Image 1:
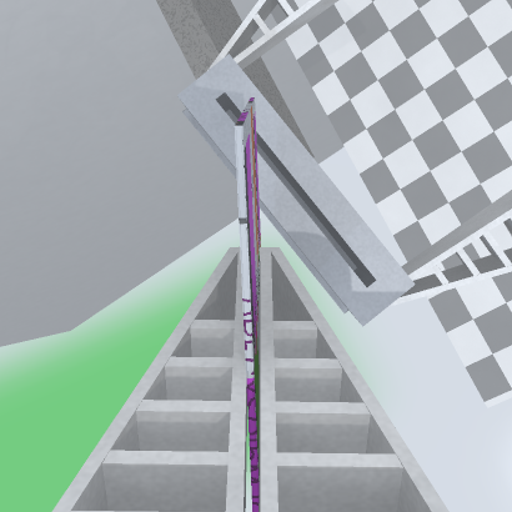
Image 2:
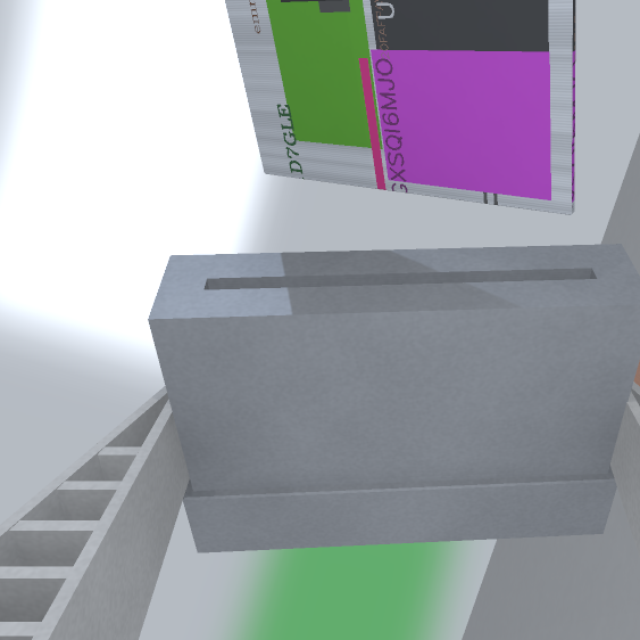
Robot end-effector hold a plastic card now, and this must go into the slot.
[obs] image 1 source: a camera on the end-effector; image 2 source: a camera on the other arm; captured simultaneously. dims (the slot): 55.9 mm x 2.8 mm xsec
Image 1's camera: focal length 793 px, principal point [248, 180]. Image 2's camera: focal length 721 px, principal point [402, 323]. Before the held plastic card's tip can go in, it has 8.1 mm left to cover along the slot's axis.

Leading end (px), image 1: [258, 219]
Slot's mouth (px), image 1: [295, 189]
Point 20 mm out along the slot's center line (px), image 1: [300, 188]
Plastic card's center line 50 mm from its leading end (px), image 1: [254, 279]
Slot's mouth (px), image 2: [402, 278]
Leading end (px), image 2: [399, 191]
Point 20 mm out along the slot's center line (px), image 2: [404, 147]
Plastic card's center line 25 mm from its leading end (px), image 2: [376, 10]
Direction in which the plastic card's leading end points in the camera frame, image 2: [0.12, 0.84, 0.53]
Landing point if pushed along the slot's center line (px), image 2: [399, 238]
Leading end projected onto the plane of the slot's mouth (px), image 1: [257, 218]
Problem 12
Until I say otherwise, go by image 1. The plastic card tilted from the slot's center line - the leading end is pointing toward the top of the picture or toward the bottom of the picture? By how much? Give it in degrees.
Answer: Up, 10°
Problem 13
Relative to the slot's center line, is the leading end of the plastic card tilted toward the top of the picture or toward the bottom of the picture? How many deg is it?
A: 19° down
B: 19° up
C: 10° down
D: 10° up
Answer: D
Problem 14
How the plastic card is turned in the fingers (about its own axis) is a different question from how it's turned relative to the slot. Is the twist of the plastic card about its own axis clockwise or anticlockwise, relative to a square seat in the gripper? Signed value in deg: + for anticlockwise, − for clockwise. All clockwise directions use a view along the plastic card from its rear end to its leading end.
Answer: 3
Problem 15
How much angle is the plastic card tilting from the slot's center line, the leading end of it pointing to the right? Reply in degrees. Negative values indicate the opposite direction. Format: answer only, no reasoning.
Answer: 1
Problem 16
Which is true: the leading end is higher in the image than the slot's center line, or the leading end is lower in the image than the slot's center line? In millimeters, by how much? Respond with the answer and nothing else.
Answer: Lower, 6.8 mm
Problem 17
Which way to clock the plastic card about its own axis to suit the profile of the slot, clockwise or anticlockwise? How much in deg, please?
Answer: Anticlockwise, 36°
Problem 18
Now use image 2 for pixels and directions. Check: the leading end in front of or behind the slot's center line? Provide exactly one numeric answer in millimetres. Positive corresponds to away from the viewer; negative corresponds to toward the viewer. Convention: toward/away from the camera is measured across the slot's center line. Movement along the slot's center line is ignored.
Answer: 11.0
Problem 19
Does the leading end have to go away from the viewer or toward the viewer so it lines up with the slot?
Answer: Toward
